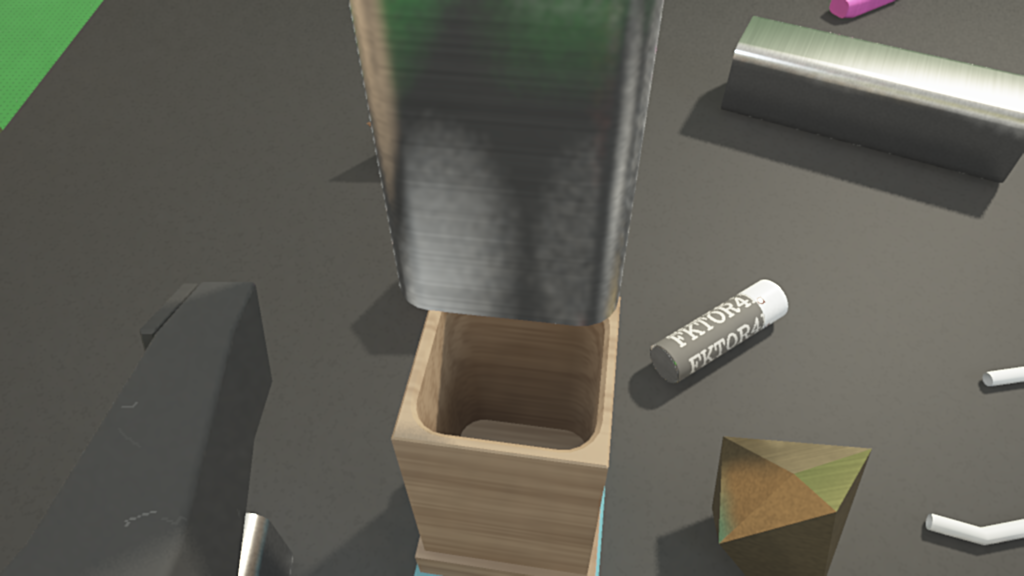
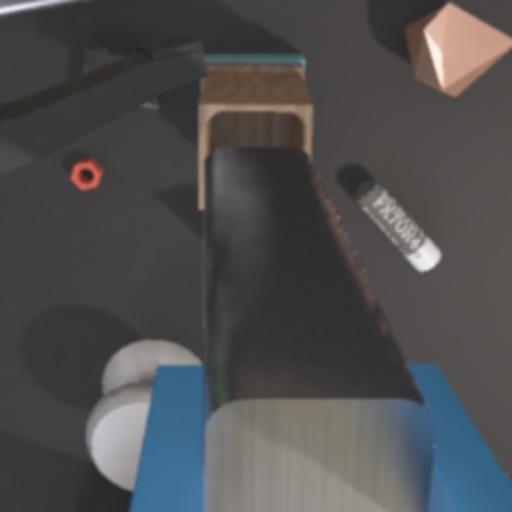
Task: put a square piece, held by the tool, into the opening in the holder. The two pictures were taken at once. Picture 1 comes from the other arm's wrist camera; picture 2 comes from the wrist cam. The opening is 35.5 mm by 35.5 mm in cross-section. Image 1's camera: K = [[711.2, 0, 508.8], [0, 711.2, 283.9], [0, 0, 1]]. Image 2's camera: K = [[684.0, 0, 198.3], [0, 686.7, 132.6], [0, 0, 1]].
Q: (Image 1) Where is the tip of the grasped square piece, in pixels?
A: (518, 240)
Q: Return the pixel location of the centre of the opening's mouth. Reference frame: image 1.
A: (514, 361)
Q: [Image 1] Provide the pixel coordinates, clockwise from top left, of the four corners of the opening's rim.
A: (447, 286), (607, 303), (594, 452), (408, 427)
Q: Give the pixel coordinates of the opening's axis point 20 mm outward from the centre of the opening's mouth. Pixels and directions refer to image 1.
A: (512, 299)
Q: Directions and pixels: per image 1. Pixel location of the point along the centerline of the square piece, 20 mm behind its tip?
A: (517, 139)
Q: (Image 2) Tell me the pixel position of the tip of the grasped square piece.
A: (257, 198)
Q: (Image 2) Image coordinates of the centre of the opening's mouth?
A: (254, 158)
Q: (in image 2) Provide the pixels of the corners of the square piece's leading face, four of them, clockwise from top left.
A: (203, 147), (313, 146), (309, 247), (203, 247)
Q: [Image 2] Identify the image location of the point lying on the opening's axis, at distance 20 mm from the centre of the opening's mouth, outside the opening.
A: (255, 178)
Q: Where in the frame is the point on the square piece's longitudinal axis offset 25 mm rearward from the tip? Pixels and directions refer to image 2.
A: (264, 232)
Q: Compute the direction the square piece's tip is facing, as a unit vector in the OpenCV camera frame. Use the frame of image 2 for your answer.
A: [0.00, -0.29, 0.96]
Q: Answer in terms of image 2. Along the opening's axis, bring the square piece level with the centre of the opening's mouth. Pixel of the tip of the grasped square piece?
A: (254, 161)
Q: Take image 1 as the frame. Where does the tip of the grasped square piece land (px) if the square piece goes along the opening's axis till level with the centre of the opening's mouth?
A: (519, 361)
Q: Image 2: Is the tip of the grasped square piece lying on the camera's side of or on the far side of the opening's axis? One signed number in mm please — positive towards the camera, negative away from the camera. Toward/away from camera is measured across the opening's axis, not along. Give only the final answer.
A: -1.1
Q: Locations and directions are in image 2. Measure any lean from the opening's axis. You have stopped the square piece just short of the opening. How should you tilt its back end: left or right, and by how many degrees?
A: Left, 3°
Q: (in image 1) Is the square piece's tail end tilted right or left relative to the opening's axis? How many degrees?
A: 0°
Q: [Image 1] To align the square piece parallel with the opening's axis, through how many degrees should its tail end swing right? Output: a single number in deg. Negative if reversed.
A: 0
